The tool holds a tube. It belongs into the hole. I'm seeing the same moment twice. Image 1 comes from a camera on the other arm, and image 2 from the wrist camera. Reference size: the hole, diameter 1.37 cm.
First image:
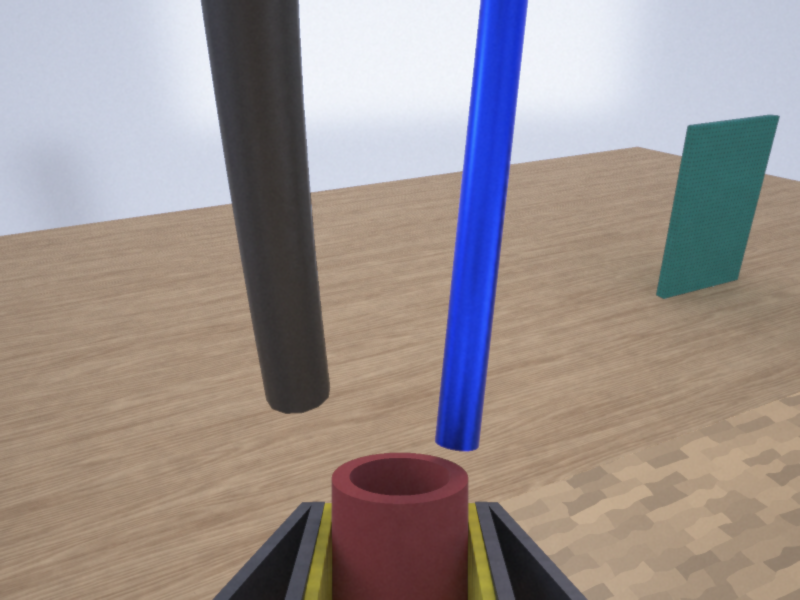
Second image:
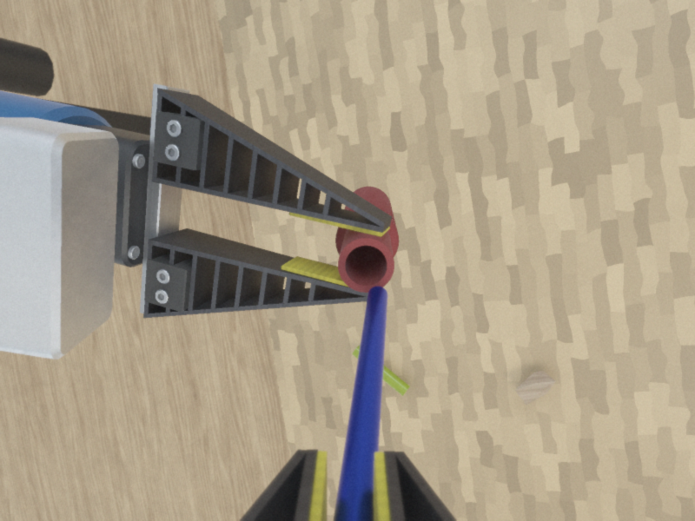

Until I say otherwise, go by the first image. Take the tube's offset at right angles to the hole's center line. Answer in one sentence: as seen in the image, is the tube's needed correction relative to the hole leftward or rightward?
Its needed correction is leftward.
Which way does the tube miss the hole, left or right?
right
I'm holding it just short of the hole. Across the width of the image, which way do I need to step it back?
To the left.
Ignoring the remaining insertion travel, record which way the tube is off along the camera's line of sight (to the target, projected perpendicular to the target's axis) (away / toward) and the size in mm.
Away, 6 mm
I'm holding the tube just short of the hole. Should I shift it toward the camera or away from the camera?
I should shift it toward the camera.
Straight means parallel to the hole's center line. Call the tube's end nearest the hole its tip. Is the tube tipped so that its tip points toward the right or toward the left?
Its tip points toward the left.
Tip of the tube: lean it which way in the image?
Right
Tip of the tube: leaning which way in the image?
Left
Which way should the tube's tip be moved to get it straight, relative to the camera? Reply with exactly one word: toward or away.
toward
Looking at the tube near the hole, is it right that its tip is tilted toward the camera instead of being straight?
No
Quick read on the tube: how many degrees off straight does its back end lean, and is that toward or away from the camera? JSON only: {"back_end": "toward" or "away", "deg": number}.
{"back_end": "toward", "deg": 2}
